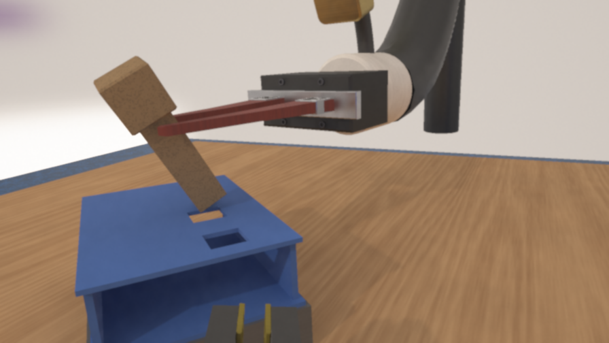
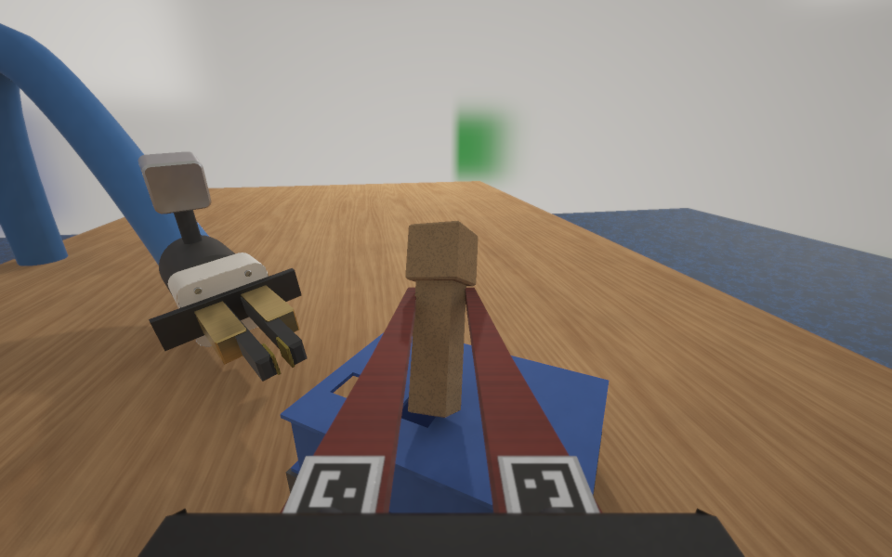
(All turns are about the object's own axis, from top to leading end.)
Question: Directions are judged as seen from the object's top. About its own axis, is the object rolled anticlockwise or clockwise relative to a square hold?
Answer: Clockwise
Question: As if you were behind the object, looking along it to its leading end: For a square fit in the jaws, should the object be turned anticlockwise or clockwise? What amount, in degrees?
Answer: Anticlockwise, 24 degrees
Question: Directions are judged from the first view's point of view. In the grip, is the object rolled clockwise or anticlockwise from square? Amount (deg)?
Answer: Clockwise, 24 degrees
